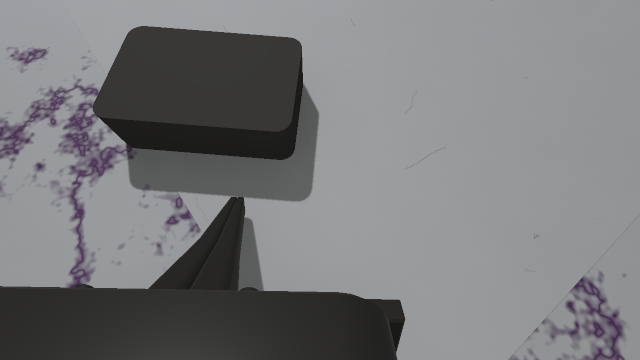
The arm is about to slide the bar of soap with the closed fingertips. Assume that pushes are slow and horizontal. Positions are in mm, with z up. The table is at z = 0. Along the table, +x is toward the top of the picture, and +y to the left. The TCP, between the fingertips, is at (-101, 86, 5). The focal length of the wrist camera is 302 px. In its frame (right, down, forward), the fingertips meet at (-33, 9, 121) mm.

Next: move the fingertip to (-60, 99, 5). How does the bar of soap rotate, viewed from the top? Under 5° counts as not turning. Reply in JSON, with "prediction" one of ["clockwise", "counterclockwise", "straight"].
{"prediction": "straight"}
